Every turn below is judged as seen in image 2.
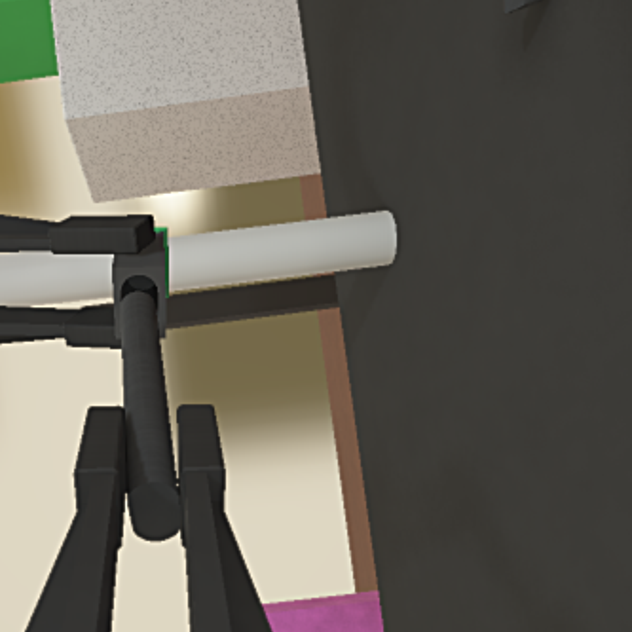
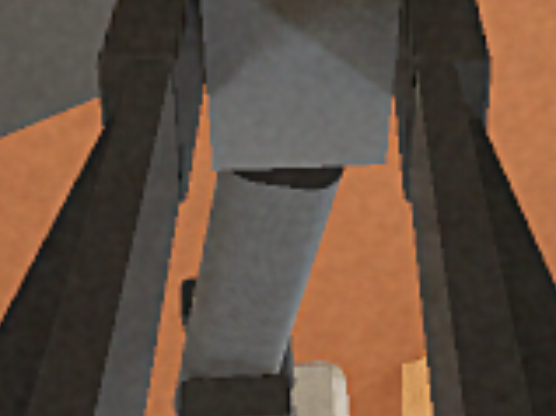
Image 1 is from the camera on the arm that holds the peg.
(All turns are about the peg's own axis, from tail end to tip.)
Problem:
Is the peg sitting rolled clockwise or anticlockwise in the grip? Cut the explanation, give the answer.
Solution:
clockwise
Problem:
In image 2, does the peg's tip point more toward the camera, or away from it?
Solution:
toward
